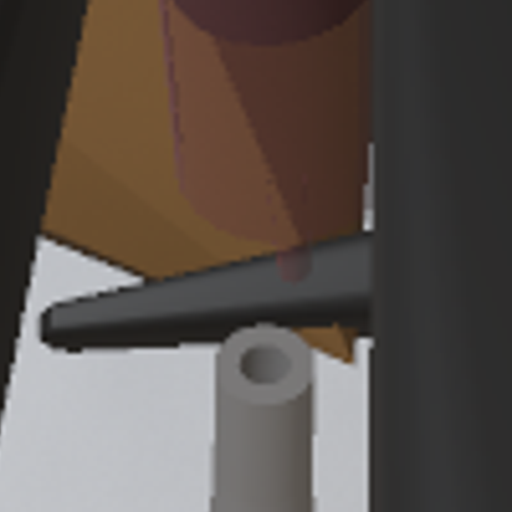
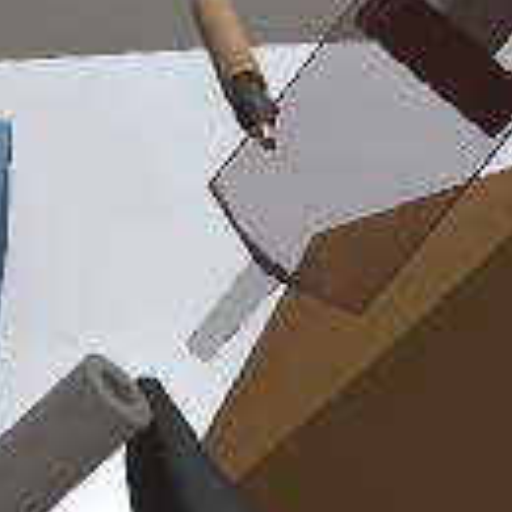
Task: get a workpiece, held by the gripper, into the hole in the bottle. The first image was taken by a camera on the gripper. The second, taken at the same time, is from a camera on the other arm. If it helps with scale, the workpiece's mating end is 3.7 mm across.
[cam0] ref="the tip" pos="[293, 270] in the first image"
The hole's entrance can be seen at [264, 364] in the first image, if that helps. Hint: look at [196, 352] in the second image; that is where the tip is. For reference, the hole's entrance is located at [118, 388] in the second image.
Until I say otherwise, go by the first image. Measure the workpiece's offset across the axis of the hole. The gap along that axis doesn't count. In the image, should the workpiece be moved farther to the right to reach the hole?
No
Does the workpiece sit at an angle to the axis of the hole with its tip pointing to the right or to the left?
Right
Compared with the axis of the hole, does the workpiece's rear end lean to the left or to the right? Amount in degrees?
Left, 4.2°
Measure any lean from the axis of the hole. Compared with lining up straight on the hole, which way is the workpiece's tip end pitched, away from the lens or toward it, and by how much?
Away from the lens, 5.1°
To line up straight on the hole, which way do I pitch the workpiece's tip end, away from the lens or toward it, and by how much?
Toward the lens, 5.1°
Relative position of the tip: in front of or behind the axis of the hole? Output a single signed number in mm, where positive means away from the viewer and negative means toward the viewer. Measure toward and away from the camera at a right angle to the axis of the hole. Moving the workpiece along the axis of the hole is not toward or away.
2
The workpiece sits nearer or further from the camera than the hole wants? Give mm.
Further, 2 mm.
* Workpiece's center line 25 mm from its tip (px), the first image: [278, 67]
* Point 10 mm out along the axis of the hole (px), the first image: [266, 280]
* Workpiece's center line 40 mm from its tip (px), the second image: [449, 46]
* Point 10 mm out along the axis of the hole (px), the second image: [185, 326]
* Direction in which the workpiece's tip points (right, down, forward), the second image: [-0.57, 0.76, 0.31]
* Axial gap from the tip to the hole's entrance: 10 mm
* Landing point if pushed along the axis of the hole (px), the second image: [132, 411]
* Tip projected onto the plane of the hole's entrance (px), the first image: [292, 349]
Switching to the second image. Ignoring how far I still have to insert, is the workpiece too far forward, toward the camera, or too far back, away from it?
It's too far forward.
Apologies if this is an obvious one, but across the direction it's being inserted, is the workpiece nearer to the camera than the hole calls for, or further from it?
nearer
